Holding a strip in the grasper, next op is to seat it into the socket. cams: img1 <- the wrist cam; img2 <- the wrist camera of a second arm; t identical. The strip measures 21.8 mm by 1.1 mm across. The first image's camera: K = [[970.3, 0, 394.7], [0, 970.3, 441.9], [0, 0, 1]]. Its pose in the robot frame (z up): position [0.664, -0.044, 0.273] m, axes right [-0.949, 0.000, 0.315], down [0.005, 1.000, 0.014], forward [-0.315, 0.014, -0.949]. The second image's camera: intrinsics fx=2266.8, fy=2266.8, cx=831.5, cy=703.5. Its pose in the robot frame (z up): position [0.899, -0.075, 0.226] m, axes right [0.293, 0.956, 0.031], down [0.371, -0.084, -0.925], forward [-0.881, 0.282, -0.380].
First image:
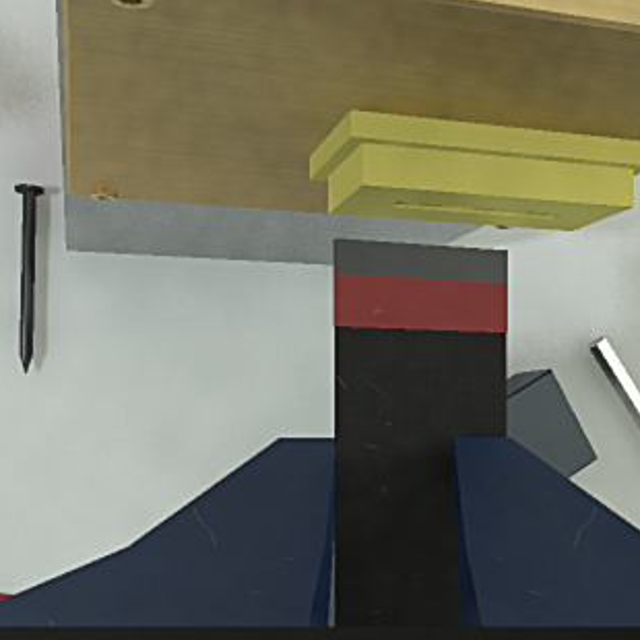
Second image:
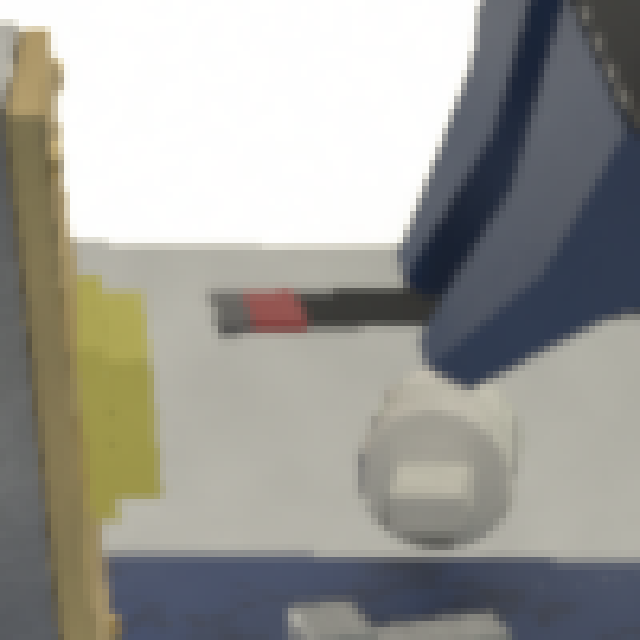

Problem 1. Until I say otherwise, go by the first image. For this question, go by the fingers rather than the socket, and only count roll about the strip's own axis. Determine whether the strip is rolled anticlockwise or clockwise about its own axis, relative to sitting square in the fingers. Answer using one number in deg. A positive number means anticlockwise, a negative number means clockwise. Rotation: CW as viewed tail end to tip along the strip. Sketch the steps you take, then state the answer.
Across its tip, its midline runs from (334, 239) to (506, 251)
Square in the fingers, that would run from (331, 245) to (515, 245)
So it's rolled about 20° clockwise
So: -20
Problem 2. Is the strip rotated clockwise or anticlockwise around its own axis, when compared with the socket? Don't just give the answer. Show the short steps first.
Across its tip, its midline runs from (334, 239) to (506, 251)
Matched to the socket, that would run from (334, 239) to (507, 250)
So it's rolled about 2° clockwise
So: Clockwise
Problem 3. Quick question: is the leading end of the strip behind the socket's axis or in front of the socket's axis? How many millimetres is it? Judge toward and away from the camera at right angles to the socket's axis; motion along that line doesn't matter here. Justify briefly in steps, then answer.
The first image: tip at (423, 245), socket at (478, 210)
The second image: tip at (213, 312), socket at (152, 389)
Let g be the gap along the axis, d the offset away from the first image's camera, and s the offset to the right in the first image
s ≈ -6.9 mm
In the first image it looks 3.9 mm out along the axis: 0.98 g + 0.22 d + 0.01 s = 3.9
In the second image it looks -8.6 mm across the axis (down is positive): 0.81 d - 0.59 s = -8.6
Solving: g = 7.6 mm, d = -15.6 mm
So: In front, 15.6 mm
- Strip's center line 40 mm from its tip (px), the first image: (423, 582)
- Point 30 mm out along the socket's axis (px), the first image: (478, 434)
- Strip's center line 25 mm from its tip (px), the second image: (426, 305)
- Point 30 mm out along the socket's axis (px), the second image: (396, 378)
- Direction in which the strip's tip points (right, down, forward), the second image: [-0.96, 0.08, -0.28]
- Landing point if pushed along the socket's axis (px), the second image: (146, 315)
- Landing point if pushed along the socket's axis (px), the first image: (423, 181)
